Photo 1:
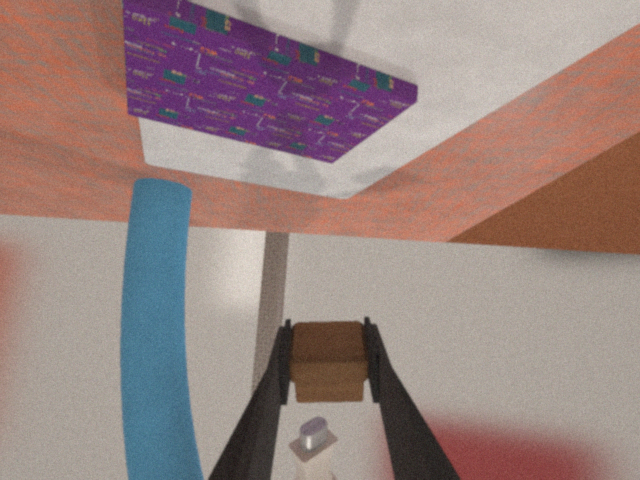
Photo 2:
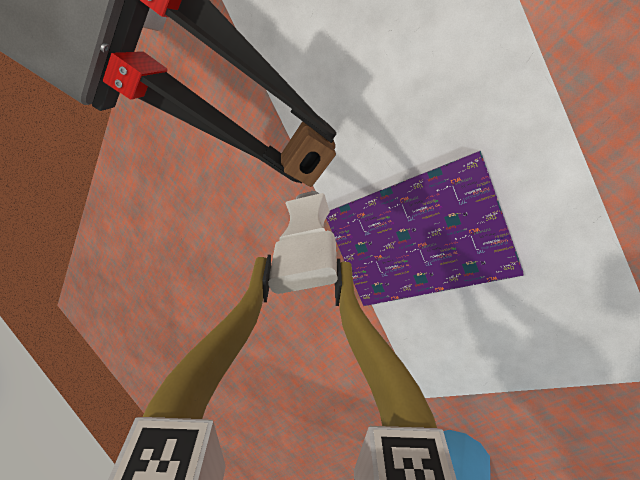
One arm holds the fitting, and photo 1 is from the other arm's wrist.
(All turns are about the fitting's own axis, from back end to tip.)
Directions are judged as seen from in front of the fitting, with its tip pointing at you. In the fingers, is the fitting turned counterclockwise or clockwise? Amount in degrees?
Clockwise, 19°
